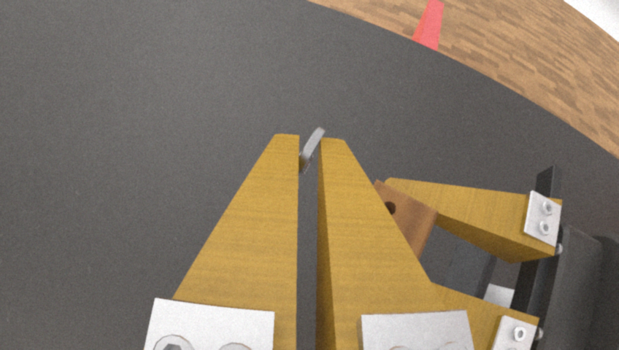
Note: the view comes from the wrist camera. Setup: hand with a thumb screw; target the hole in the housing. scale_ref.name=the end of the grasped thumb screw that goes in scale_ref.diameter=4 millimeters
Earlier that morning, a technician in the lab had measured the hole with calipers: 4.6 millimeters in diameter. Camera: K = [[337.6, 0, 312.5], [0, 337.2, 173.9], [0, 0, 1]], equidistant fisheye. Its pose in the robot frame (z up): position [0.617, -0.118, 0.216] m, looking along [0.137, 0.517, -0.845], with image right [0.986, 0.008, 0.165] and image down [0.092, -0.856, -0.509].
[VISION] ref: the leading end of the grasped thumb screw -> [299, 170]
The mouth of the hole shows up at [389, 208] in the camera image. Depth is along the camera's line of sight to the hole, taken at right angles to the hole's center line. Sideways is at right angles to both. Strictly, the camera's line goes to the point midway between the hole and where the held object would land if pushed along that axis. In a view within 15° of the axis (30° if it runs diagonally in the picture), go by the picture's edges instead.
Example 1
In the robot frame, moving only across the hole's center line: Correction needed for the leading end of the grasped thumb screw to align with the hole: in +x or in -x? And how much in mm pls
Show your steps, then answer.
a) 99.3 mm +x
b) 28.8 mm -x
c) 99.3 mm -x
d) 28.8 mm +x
Move right ≈ 31.2 mm, along [0.92, -0.38, 0.04]
Move away from the camera ≈ 0.3 mm, along [0.36, 0.90, 0.23]
x: 31.2 × 0.92 + 0.3 × 0.36 = 28.8 mm
=> d
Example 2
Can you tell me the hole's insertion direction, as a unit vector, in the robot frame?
[0.12, 0.20, -0.97]
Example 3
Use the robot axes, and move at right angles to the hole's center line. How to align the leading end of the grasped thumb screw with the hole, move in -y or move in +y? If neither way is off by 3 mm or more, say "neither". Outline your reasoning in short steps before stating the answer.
Move right ≈ 31.2 mm, along [0.92, -0.38, 0.04]
Move away from the camera ≈ 0.3 mm, along [0.36, 0.90, 0.23]
y: 31.2 × -0.38 + 0.3 × 0.9 = -11.6 mm
=> -y
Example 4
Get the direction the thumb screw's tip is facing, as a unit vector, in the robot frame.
[-0.02, 0.24, -0.97]
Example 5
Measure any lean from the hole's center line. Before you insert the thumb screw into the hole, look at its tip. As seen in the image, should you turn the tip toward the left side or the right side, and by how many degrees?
The right side, 8 degrees
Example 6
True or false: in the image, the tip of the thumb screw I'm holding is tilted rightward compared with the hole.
False
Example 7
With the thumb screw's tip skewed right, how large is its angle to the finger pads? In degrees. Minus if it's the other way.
-4
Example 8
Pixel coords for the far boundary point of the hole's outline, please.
[391, 201]
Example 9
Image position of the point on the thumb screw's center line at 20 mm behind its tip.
[310, 147]
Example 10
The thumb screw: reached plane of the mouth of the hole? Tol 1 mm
yes
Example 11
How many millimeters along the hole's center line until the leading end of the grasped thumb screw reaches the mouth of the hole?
0.4 mm
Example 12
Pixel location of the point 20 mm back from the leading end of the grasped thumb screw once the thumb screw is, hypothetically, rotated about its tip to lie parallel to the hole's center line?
[299, 144]
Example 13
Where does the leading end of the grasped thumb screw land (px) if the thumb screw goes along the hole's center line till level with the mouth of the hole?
[299, 170]
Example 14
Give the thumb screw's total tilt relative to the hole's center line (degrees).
8°
